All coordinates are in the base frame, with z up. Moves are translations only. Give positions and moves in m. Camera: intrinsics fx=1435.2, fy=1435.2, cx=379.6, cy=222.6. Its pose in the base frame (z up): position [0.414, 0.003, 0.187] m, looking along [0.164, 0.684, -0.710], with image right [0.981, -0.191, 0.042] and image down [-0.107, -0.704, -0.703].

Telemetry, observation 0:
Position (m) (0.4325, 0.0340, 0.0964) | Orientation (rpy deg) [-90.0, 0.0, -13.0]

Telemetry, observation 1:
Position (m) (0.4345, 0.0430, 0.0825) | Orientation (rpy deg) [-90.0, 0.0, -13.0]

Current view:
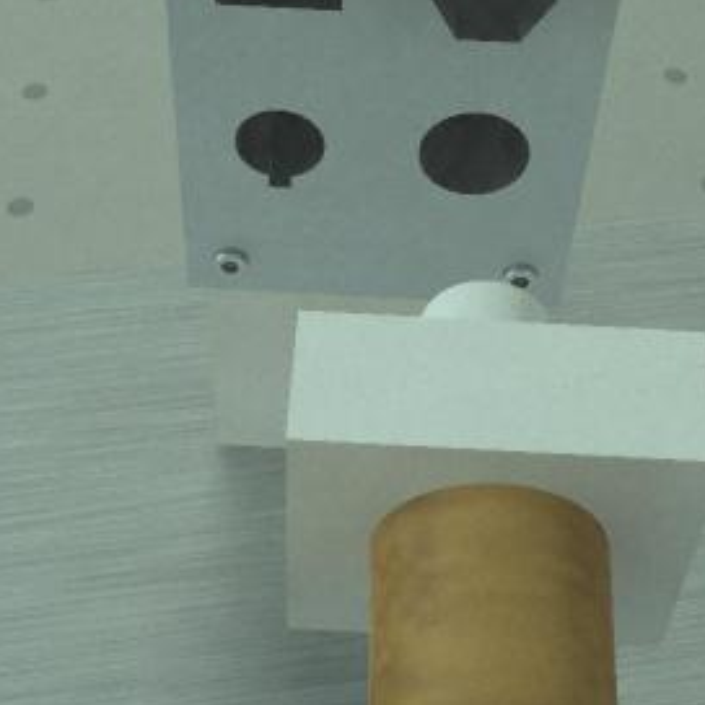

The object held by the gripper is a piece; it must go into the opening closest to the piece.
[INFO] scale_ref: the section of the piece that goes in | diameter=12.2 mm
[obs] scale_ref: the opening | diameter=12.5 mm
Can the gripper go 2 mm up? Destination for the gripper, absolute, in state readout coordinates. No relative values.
(0.4345, 0.0430, 0.0845)
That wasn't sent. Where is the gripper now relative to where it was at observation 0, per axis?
(0.0020, 0.0090, -0.0139)
